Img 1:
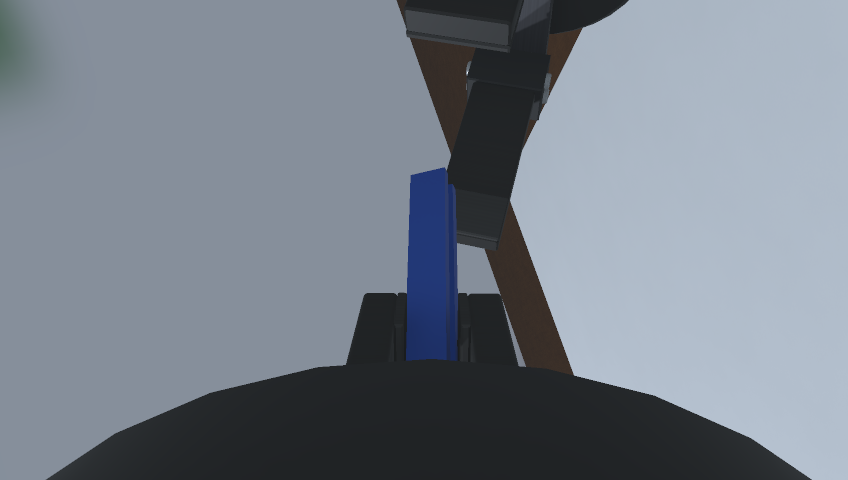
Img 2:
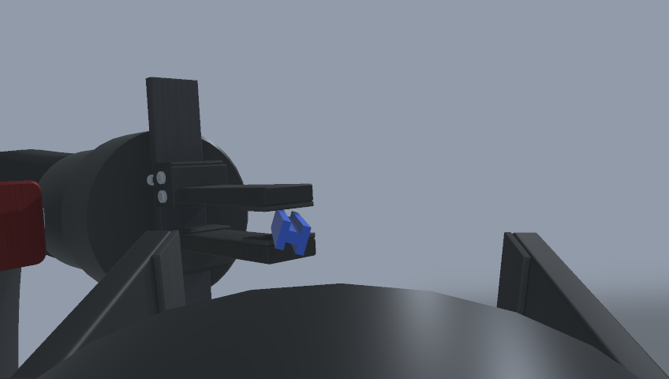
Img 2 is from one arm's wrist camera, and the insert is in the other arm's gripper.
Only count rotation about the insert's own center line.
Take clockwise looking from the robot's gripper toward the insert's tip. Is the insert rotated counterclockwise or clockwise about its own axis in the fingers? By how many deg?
Counterclockwise, 19°
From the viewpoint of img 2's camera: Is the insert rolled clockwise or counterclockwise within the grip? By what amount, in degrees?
Clockwise, 19°
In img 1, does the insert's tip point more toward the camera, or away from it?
Away
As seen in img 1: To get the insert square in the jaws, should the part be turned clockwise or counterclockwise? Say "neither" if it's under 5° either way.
Clockwise
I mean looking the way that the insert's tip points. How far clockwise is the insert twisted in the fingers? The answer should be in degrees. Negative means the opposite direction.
-19
